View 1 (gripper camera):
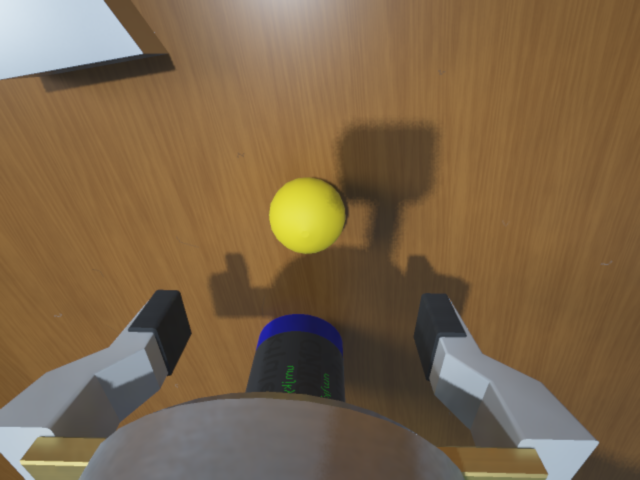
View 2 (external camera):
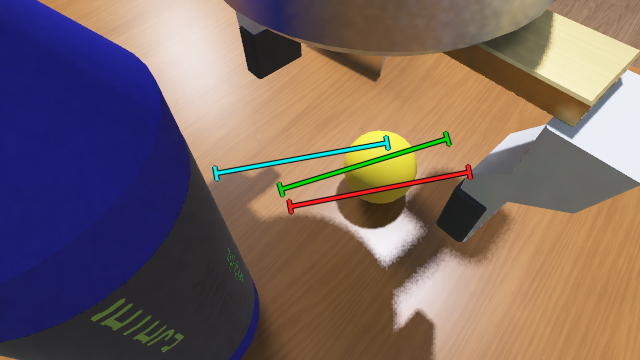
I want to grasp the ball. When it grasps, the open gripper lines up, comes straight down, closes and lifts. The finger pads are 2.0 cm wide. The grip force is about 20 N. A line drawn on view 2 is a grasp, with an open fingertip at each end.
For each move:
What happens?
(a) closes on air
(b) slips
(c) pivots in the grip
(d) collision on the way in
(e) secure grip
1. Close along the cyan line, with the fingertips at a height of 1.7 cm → d
